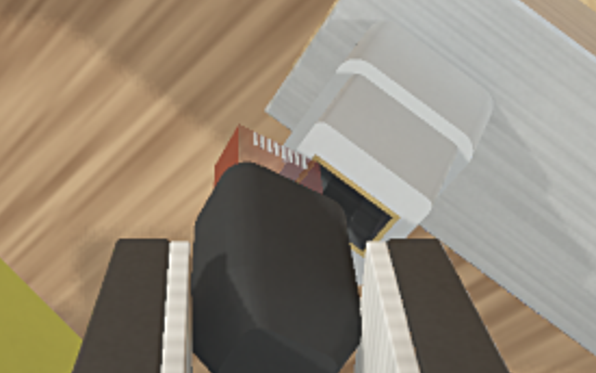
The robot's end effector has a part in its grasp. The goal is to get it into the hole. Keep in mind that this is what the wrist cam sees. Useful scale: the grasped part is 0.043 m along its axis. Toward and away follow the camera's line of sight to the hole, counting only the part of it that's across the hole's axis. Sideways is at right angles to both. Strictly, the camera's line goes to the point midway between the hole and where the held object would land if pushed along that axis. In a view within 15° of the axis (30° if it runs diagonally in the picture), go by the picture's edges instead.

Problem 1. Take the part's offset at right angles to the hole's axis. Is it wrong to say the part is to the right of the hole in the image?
Yes
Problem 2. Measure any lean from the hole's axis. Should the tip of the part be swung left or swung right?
It should be swung right.
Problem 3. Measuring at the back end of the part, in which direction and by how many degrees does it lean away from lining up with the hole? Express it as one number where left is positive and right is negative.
-18.1°
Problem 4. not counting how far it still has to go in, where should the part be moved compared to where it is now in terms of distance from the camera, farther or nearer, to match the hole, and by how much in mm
farther, 1 mm
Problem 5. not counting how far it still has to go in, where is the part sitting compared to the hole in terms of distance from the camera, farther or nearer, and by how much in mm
nearer, 1 mm
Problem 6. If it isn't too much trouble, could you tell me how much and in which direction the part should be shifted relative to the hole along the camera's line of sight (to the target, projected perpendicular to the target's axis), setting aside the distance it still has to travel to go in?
1 mm away from the camera
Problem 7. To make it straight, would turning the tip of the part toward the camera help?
Yes
